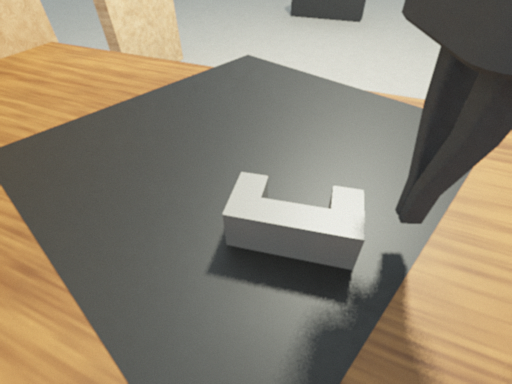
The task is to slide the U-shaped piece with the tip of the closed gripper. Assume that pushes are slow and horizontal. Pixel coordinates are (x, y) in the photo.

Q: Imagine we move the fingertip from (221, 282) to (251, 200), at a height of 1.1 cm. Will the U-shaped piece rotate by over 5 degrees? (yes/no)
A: yes
